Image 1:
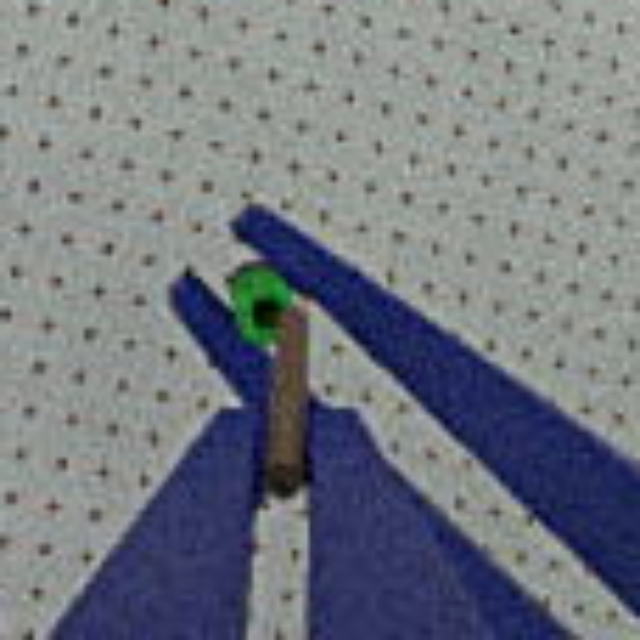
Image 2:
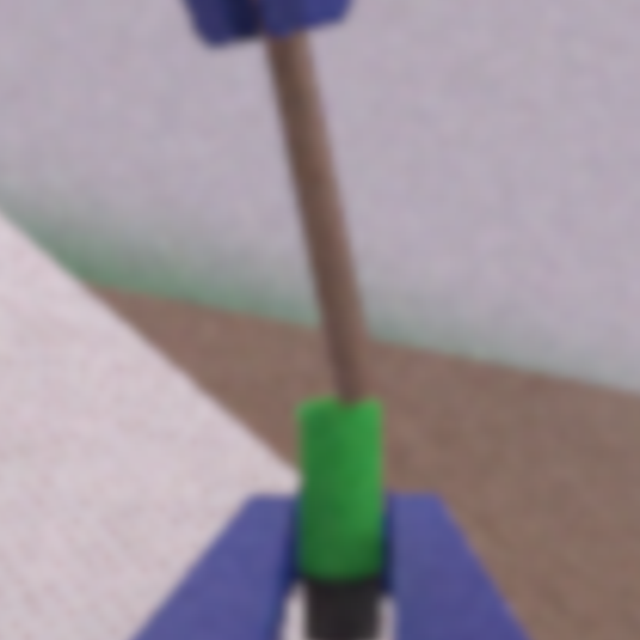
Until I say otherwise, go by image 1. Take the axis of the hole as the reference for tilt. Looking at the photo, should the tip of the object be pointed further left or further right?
It should be pointed further left.
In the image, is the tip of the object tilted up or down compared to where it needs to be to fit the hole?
up
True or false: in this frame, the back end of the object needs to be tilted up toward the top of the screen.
True
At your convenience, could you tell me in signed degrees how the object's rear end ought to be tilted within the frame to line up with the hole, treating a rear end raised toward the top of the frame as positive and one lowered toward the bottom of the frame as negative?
+8°
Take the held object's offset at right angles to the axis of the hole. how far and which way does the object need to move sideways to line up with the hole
3.3 mm left
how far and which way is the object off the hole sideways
3.3 mm right
